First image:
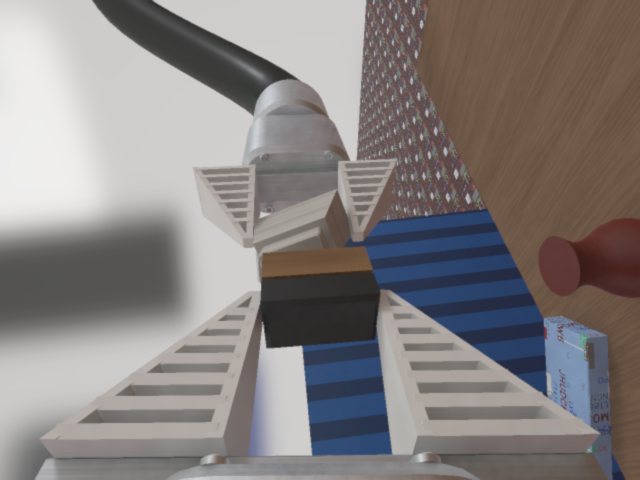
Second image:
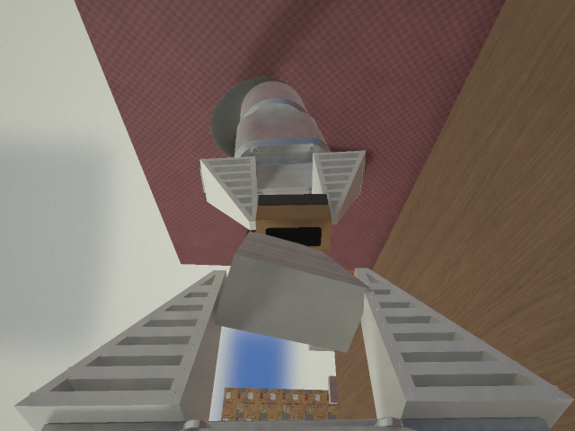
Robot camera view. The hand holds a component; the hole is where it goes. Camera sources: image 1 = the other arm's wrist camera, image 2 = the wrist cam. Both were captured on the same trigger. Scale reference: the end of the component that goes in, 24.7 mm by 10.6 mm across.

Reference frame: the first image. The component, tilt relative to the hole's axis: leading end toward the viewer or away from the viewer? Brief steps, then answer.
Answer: Leading end at [292, 258]
30 mm back along its center line: [300, 235]
If it were straight, that would be at [290, 216]
The difference has a component of 18.5 px away from the viewer
At about 1.97 px/mm, that's 18.5 / 1.97 = 9.4 mm
Its rear end leans asin(9.4 / 30) = 18° that way, so its leading end points toward the viewer
=> Toward
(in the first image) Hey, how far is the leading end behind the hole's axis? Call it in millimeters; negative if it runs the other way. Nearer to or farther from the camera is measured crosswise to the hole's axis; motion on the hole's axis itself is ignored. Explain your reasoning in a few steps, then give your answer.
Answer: Leading end at [292, 258], hole at [314, 272]
Gap along the axis ≈ 9.5 mm
Pushed straight in, it lands at [293, 275]
Its miss has a component of 0.9 px away from the viewer
Scale that way ≈ 2.29 px/mm
Offset = 0.9 / 2.29 = 0.4 mm
=> 0.4
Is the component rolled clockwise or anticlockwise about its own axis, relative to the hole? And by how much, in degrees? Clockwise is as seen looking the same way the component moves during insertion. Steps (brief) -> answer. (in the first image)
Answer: Across its leading end, its midline runs from [263, 269] to [323, 247]
Matched to the hole, that would run from [260, 258] to [325, 258]
So it's rolled about 21° clockwise
=> Clockwise, 21°
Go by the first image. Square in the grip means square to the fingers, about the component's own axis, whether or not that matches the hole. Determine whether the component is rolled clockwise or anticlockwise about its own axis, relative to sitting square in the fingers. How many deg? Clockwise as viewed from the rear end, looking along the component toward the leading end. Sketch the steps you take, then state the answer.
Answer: Across its leading end, its midline runs from [263, 269] to [323, 247]
Square in the fingers, that would run from [260, 259] to [325, 257]
So it's rolled about 19° clockwise
=> Clockwise, 19°
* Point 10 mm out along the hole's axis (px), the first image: [312, 254]
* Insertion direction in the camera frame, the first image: [0.10, 0.56, -0.82]
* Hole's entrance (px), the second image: [293, 237]
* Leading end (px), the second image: [277, 249]
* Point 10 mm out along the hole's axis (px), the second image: [294, 251]
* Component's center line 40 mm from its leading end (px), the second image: [290, 294]
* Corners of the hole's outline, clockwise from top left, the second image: [265, 227], [321, 227], [320, 246], [266, 247]
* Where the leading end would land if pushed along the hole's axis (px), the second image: [277, 236]
